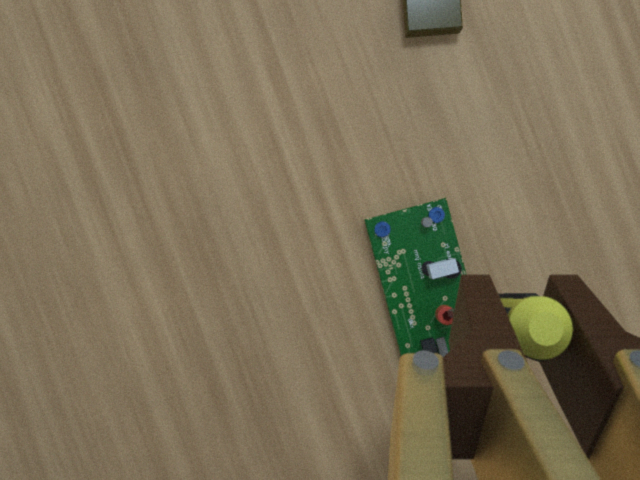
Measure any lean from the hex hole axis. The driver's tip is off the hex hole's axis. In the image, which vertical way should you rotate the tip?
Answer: Up
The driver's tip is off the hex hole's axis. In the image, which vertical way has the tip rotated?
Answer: Down
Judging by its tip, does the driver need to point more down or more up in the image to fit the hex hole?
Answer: up
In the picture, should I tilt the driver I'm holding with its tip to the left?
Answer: Yes
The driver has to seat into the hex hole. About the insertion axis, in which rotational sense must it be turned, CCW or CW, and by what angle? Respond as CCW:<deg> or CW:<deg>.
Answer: CCW:15
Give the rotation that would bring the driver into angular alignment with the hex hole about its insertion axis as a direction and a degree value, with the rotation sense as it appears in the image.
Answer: anticlockwise 15 deg
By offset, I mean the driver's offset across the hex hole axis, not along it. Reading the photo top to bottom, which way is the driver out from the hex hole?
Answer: Toward the top
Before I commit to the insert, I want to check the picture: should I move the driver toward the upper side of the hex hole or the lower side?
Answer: Move it toward the lower side in the picture.
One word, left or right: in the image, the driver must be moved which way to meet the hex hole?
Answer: left
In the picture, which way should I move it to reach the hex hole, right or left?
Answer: left
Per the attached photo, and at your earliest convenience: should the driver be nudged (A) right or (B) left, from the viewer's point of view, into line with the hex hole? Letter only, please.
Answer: B
